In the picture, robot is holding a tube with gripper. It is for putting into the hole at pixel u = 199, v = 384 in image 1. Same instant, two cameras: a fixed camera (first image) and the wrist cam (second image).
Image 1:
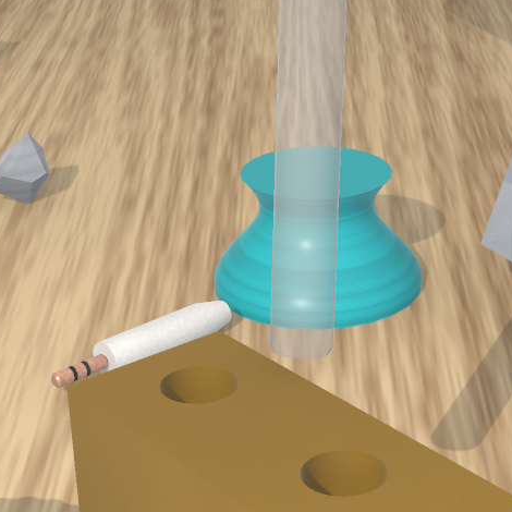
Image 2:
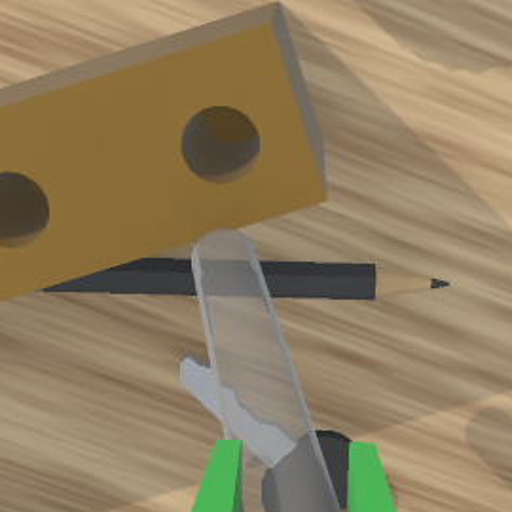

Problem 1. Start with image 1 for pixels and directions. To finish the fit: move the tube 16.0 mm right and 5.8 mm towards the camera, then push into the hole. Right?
Not yet. That move goes the wrong way. Tilt the tube's back end 4 degrees left and 12 degrees towards the camera, pivoting on its tip. Move the tube 16.0 mm left and 5.8 mm towards the camera. Then slide it straight in.
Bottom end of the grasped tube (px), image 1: x=301, y=351
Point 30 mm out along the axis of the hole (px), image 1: x=188, y=202
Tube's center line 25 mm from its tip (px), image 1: x=306, y=193
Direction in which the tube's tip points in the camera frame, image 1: [-0.04, 0.97, 0.24]
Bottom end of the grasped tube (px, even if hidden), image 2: x=222, y=255
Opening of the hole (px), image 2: x=220, y=145
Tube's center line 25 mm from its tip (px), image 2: x=241, y=328
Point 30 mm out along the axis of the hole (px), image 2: x=203, y=187
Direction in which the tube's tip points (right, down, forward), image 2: [-0.18, -0.31, 0.93]
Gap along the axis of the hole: 2.0 mm
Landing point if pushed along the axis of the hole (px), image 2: x=223, y=252
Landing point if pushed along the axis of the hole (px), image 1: x=301, y=362
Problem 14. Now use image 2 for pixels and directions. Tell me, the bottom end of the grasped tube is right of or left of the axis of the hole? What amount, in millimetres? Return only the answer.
0.2 mm right
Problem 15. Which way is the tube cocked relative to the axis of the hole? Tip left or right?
Left
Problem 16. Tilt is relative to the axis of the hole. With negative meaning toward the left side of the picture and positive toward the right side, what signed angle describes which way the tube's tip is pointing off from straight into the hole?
-10°
